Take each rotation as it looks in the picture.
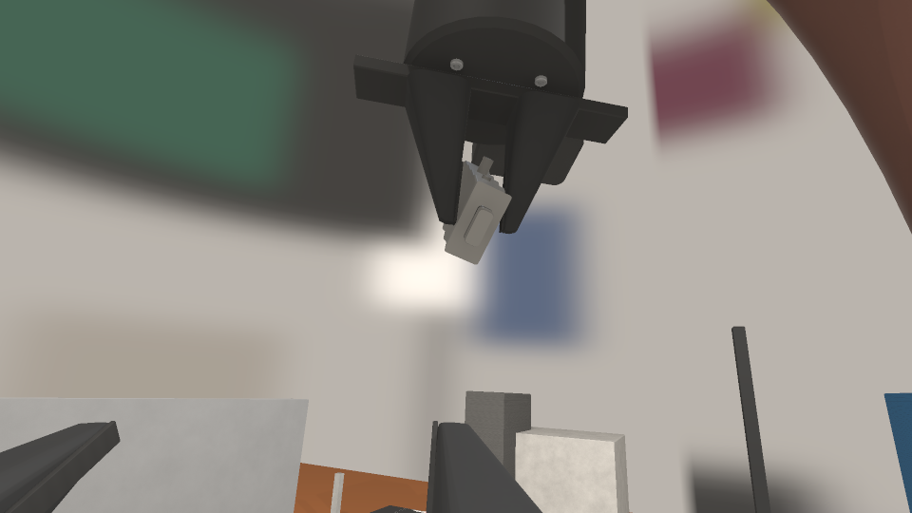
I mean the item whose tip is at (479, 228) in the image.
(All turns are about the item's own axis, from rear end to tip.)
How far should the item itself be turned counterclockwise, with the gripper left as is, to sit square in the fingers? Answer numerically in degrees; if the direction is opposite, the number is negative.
15.4
